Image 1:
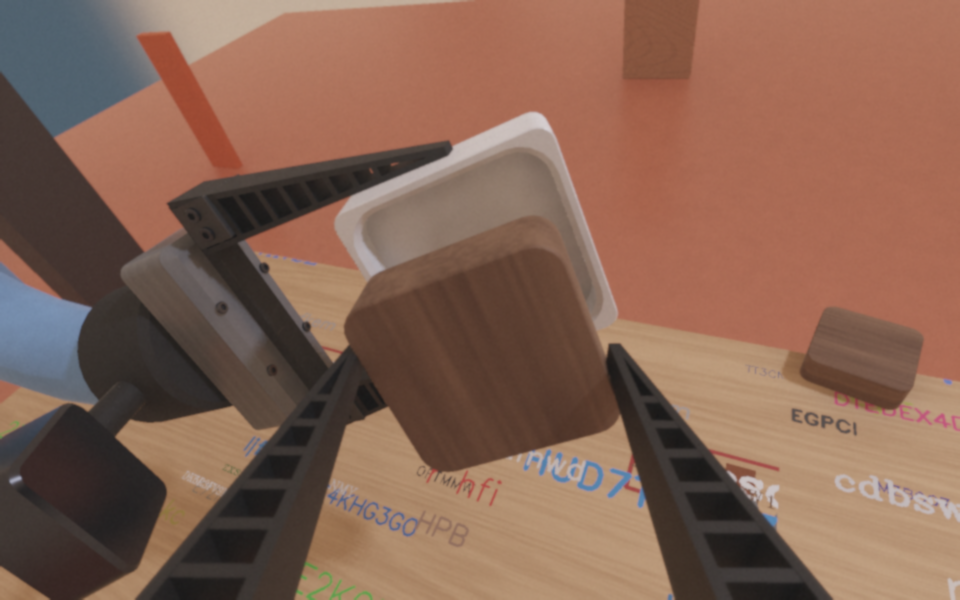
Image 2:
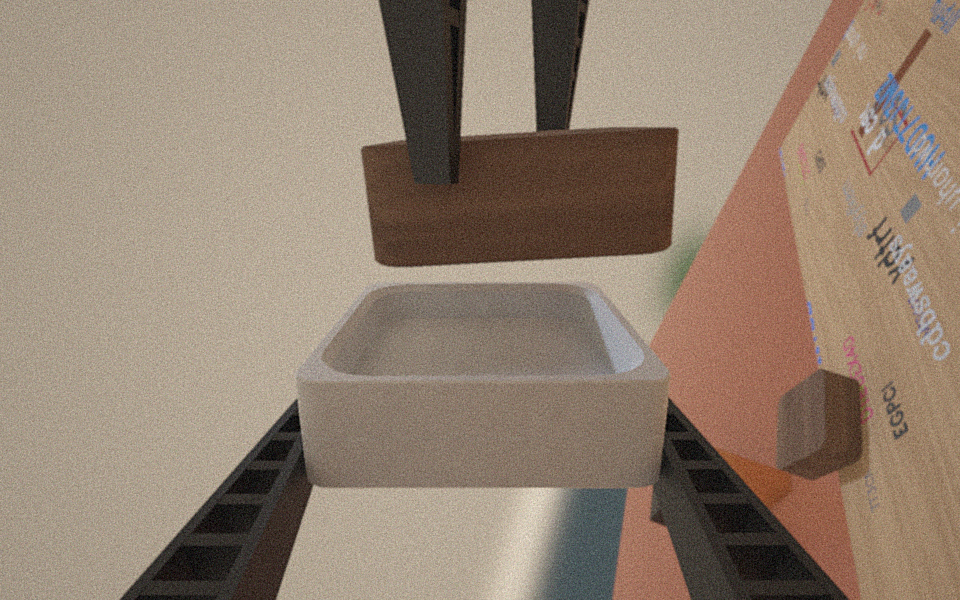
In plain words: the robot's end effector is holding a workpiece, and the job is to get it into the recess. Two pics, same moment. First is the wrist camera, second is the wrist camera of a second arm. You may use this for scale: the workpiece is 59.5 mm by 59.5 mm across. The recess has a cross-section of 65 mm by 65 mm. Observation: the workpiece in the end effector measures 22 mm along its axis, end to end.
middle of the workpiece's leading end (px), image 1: [489, 330]

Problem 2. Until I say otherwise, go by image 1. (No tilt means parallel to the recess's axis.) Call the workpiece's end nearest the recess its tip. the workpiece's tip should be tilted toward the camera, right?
yes

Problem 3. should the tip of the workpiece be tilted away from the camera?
no

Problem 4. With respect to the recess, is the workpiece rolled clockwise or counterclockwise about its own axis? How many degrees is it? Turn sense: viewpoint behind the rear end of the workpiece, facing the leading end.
clockwise, 1°
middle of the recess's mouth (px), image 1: [482, 273]

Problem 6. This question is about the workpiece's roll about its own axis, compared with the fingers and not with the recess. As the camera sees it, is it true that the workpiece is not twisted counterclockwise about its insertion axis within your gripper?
No

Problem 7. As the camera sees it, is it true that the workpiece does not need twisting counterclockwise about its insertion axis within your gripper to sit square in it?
Yes
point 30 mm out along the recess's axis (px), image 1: [481, 321]
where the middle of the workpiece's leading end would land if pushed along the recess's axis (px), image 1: [488, 294]
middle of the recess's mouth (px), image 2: [482, 318]

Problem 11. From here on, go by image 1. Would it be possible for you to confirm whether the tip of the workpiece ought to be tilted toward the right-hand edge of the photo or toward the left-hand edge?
It ought to be tilted toward the left-hand edge.

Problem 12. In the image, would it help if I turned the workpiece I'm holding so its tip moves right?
No
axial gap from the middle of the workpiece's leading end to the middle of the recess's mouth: 22.6 mm
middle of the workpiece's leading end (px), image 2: [515, 231]
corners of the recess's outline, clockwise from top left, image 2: [380, 285], [584, 284], [647, 370], [317, 371]
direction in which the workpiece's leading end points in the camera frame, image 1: [0.06, -0.46, 0.88]

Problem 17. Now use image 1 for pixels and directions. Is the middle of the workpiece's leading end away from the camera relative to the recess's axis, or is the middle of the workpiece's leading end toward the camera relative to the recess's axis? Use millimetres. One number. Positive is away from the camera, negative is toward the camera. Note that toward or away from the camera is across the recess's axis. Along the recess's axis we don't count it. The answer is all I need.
7.8

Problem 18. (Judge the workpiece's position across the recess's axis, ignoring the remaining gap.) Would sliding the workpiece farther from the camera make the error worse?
Yes

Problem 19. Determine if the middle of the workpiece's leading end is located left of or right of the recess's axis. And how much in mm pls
right, 2.3 mm

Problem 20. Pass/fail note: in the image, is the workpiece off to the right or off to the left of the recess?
Off to the right
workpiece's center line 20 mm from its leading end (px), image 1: [485, 369]
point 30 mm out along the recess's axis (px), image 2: [482, 200]
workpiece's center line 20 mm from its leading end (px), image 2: [512, 145]
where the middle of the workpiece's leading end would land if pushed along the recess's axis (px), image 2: [514, 319]
